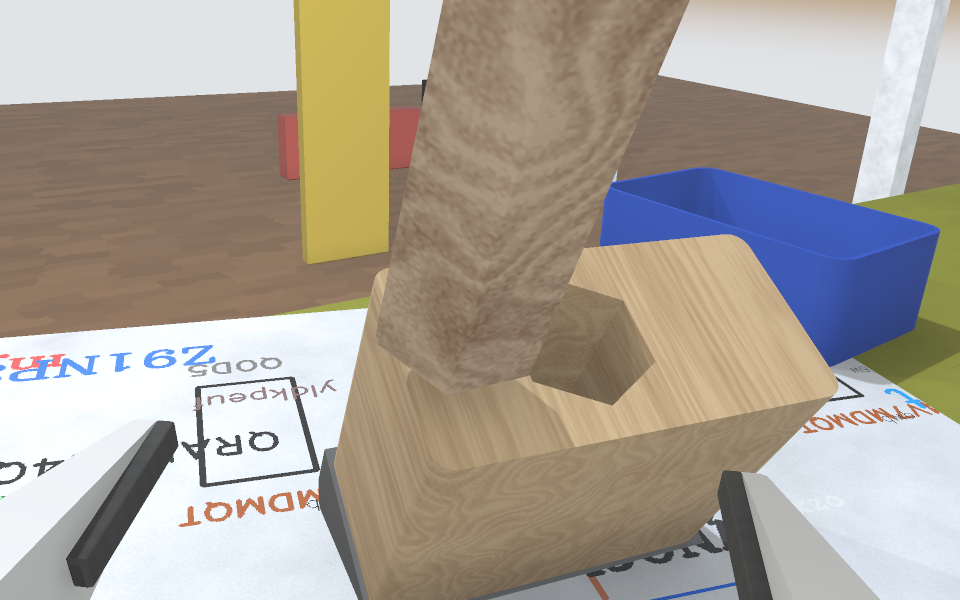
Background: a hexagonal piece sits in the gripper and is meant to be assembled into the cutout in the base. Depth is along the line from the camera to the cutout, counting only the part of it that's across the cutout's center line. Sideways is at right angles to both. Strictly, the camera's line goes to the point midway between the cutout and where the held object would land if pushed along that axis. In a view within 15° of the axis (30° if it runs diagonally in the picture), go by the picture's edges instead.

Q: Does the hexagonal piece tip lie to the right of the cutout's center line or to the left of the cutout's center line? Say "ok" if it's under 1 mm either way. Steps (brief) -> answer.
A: Tip at (456, 328), cutout at (580, 338)
Gap along the axis ≈ 11.0 mm
Pushed straight in, it lands at (445, 358)
Its miss has a component of 114.2 px left
Scale that way ≈ 4.32 px/mm
Offset = 114.2 / 4.32 = 26.4 mm
=> Left
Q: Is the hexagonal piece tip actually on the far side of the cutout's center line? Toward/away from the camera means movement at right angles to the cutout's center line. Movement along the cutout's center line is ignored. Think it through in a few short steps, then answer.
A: Tip at (456, 328), cutout at (580, 338)
Gap along the axis ≈ 11.0 mm
Pushed straight in, it lands at (445, 358)
Its miss has a component of 73.5 px to the near side
Scale that way ≈ 3.31 px/mm
Offset = 73.5 / 3.31 = 22.2 mm
=> No
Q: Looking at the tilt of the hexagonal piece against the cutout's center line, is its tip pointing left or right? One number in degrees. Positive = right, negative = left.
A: 2
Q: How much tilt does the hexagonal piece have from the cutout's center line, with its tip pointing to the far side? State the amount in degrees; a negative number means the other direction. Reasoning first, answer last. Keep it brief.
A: If it were straight, the hexagonal piece would be seen about 40° from end-on
It's seen about 42° from end-on
Its tail end leans 42 - 40 = 2° to the far side, so its tip points to the near side
=> -2
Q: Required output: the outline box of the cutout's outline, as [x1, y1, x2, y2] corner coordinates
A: [507, 281, 651, 402]
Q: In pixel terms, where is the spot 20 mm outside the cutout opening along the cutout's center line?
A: (609, 285)
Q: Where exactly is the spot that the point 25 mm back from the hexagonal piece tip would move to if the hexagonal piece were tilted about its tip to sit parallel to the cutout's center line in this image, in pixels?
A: (484, 251)
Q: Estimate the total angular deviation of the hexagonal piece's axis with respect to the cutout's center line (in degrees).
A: 3
